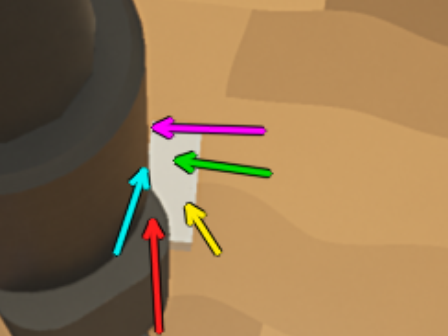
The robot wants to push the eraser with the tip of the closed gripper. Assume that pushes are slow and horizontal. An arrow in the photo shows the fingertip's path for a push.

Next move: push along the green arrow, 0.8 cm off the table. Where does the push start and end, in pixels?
From (268, 173) to (177, 160)

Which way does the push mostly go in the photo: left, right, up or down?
left

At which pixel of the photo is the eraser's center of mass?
(171, 185)

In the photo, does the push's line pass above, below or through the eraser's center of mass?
Above it

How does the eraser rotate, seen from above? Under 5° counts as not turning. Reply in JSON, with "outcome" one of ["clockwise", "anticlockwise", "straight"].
{"outcome": "anticlockwise"}
